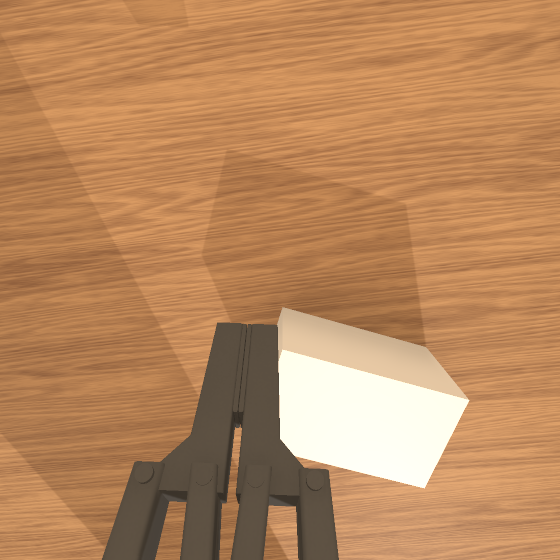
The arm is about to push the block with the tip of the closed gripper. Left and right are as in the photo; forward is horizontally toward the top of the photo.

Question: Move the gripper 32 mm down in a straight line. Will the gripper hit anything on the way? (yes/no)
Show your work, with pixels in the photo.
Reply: Path of the gripper's tip: (247, 334) to (254, 303)
Height above the table: 78 mm to 46 mm
Nothing is in the way.
Answer: no
